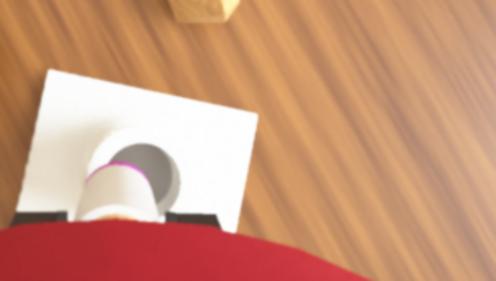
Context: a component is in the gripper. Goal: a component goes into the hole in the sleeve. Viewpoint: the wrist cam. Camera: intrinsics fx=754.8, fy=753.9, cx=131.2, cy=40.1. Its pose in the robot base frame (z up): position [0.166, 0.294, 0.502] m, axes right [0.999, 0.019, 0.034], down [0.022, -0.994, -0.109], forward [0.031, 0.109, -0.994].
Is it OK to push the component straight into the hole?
Not yet. Tilt the component's tail end 3.2 degrees toward the top of the picture, pivoting on its leading end. Shift the component 6.2 mm right and 2.4 mm toward the top of the picture. Then slide it straight in.

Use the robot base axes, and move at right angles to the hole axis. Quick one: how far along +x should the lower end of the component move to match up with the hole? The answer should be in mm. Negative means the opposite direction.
+6.2

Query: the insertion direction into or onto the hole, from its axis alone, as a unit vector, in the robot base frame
[0.00, 0.00, -1.00]

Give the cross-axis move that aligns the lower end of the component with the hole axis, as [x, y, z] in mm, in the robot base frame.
[6.2, 2.5, 0.0]

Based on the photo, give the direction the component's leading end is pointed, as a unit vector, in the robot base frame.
[0.01, 0.06, -1.00]

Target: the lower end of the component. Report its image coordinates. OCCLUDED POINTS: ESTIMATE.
[116, 195]

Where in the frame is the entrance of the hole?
[142, 182]

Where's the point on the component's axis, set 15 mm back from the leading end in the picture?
[116, 205]

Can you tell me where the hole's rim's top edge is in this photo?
[142, 142]

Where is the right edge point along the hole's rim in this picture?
[181, 182]

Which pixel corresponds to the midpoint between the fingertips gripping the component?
[116, 237]

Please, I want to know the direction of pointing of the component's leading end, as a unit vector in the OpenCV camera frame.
[-0.02, 0.05, 1.00]

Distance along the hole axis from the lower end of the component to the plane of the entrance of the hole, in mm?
Unclear when looking along the axis: about 0 to 15 mm. A look from the side would help.

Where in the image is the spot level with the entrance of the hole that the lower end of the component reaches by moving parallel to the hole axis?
[116, 192]

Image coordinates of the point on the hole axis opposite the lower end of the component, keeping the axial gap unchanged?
[143, 184]
